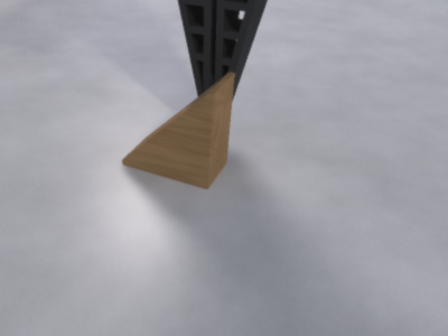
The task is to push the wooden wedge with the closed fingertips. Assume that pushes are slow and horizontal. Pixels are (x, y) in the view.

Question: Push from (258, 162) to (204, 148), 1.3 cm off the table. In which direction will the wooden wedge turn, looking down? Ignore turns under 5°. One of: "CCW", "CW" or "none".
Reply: none
